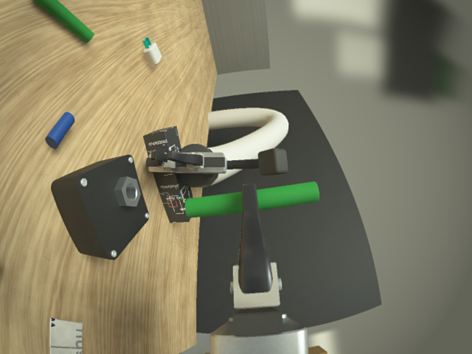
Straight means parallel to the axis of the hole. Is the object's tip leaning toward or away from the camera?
It's leaning away from the camera.

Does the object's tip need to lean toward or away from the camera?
It needs to lean toward the camera.

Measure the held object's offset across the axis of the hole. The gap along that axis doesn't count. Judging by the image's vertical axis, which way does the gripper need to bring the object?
Up

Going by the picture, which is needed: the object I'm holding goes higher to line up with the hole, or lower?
higher

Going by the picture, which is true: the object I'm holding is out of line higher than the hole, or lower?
lower

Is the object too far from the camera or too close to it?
Too close to the camera, by 7 mm.

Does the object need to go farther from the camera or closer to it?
Farther from the camera, by 7 mm.

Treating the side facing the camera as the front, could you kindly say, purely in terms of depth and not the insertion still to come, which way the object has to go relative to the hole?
Toward the back

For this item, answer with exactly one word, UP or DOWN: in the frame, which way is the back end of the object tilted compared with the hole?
UP

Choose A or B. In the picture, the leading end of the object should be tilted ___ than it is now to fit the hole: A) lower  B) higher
B
